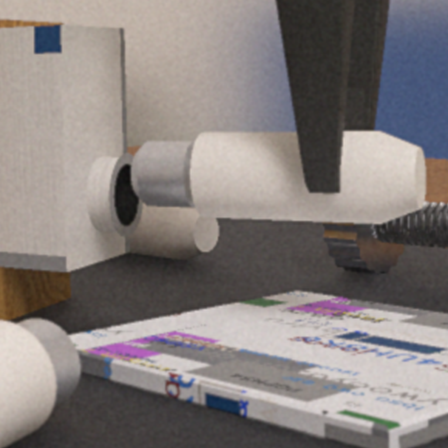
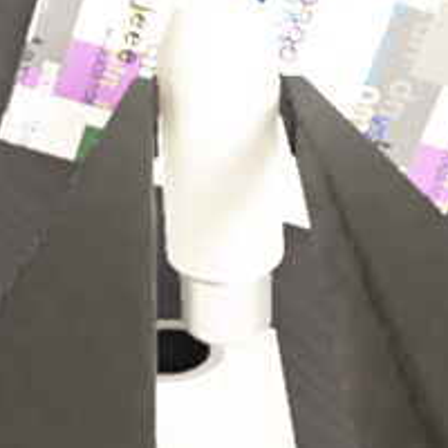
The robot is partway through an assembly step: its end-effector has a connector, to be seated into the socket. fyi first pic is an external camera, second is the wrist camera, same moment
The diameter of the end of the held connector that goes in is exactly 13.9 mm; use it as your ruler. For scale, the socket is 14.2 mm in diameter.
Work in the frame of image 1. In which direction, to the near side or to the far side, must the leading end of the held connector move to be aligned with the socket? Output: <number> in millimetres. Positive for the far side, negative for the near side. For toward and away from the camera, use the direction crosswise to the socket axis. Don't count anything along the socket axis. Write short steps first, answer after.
Image 1: leading end at (139, 173), socket at (126, 195)
Image 2: leading end at (227, 330), socket at (167, 350)
Let g be the gap along the axis, d the offset away from image 1's camera, and s the offset downward in image 1
s ≈ -4.8 mm
In image 1 it looks 2.6 mm out along the axis: 0.92 g + 0.4 d = 2.6
In image 2 it looks 9.6 mm across the axis (right is positive): -0.99 d + 0.1 s = 9.6
Solving: g = 7.3 mm, d = -10.2 mm
So: 10.2
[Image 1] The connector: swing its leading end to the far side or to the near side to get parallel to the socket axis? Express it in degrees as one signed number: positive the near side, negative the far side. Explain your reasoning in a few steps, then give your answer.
If it were straight, the connector would be seen about 67° from end-on
It's seen about 69° from end-on
Its tail end leans 69 - 67 = 2° to the far side, so its leading end points to the near side
So: -2
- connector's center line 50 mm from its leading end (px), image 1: (393, 177)
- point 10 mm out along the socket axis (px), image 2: (166, 297)
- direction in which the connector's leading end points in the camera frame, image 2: [0.05, 0.94, 0.35]
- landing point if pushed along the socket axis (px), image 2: (228, 369)
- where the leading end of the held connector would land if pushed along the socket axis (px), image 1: (108, 172)
